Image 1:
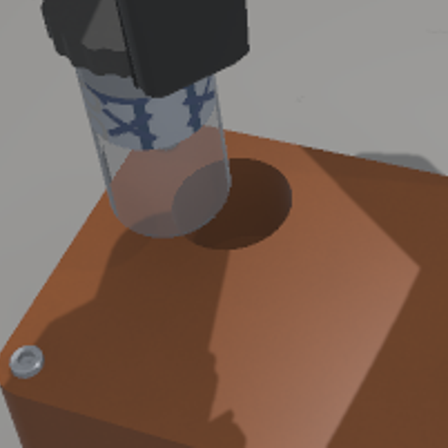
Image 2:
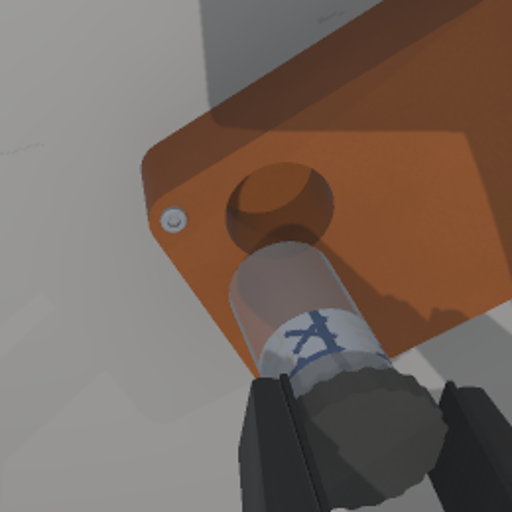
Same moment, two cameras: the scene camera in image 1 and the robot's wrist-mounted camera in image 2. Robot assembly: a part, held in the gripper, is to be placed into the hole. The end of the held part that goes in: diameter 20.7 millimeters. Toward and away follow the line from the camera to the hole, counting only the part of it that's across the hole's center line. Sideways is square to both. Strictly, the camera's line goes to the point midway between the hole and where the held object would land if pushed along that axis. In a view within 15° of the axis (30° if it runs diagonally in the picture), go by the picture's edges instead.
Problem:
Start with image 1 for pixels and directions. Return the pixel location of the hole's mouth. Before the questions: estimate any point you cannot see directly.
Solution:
(232,202)
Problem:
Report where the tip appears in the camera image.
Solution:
(170,189)
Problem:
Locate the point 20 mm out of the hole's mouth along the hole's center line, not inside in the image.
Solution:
(218,121)
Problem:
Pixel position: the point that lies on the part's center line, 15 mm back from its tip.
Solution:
(159,133)
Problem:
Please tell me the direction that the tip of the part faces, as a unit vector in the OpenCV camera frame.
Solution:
[0.03, 0.75, 0.66]
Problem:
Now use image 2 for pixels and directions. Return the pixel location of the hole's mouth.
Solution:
(279,212)
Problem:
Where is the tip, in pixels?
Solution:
(279,284)
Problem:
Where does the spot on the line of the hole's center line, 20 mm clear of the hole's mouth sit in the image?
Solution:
(299,261)
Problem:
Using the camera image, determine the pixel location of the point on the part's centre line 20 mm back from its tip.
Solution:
(309,343)
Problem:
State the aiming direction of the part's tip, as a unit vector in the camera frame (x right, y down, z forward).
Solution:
[-0.07, -0.59, 0.80]
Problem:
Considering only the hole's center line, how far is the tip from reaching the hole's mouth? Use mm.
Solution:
10 mm
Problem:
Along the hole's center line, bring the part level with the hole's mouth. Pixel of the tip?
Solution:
(270,259)
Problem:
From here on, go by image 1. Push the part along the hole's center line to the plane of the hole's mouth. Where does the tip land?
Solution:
(179,229)
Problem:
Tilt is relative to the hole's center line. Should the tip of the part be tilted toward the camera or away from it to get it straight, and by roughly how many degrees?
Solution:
Toward the camera, 6°
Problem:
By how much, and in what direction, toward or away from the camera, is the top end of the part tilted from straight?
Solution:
6° toward the camera
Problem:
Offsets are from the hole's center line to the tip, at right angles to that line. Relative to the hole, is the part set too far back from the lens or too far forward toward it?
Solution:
Too far forward toward the lens, 4 mm.
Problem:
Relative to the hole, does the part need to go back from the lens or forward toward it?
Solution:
Back from the lens, 4 mm.
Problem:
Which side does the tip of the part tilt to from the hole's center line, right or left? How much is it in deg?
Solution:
0°
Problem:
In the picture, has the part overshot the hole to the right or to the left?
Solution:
It has overshot to the left.
